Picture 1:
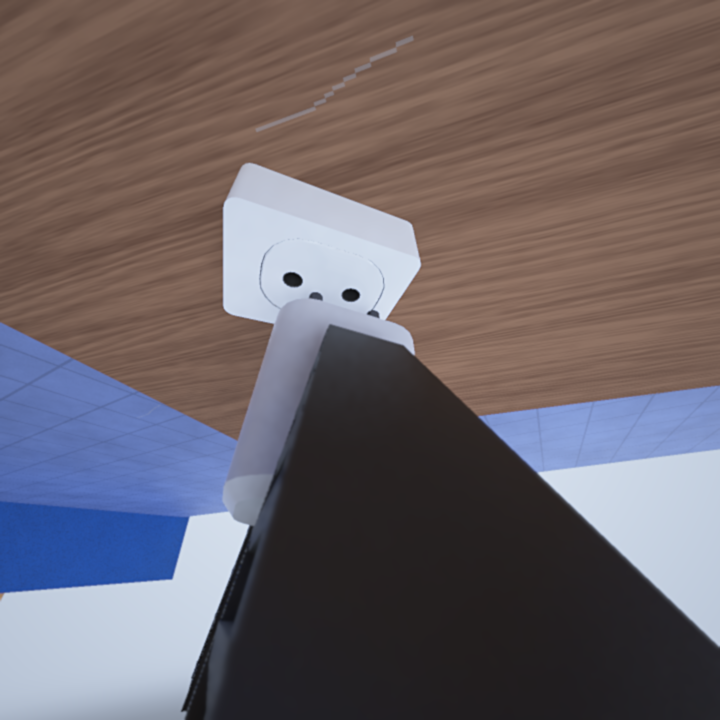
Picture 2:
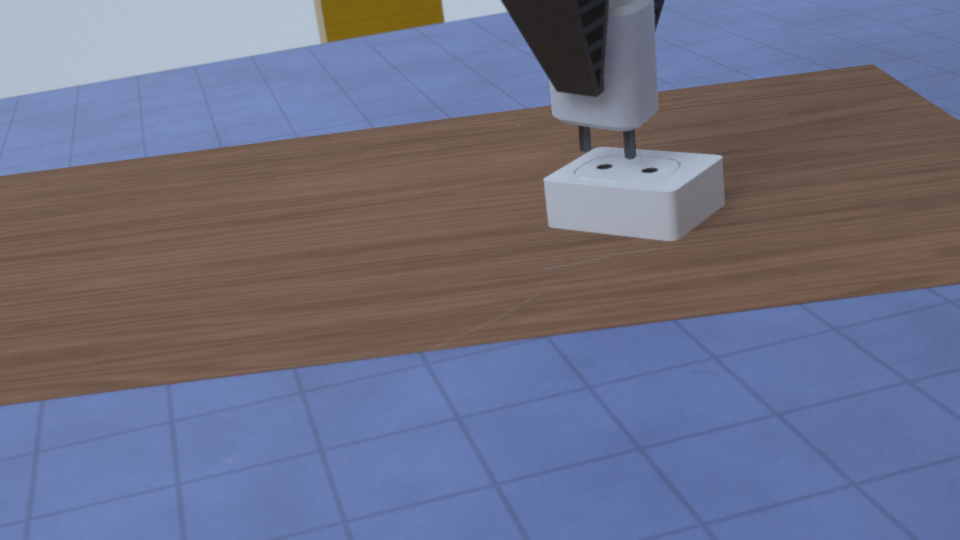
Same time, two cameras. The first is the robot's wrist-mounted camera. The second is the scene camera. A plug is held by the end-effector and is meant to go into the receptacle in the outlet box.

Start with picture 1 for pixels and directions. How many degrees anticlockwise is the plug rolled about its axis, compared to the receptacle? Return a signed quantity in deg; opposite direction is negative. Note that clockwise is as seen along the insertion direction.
0
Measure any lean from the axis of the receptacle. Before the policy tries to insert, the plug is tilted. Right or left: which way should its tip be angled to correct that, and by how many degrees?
Left, 3 degrees
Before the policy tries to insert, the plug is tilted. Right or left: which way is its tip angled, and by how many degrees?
Right, 3 degrees
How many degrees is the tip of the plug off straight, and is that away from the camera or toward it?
6°, away from the camera
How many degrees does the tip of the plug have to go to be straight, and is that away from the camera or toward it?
6°, toward the camera
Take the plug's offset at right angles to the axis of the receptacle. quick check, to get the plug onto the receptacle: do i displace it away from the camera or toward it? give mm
toward the camera, 2.3 mm
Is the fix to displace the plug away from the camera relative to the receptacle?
No
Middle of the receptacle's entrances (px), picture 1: [322, 287]
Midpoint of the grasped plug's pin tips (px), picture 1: [345, 305]
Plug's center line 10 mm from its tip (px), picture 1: [343, 327]
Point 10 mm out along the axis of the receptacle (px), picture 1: [321, 310]
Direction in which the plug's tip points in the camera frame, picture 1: [0.01, -0.75, 0.66]
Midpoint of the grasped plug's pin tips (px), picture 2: [607, 154]
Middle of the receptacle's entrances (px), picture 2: [626, 168]
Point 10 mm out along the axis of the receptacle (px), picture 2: [624, 142]
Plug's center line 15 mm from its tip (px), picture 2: [605, 116]
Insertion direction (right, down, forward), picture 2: [0.12, 0.92, 0.36]
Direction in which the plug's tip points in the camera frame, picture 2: [0.11, 0.87, 0.47]
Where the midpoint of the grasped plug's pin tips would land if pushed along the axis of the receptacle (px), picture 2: [609, 166]
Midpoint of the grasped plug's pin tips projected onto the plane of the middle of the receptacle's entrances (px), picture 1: [345, 294]
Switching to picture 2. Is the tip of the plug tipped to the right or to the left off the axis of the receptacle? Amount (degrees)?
Left, 1°
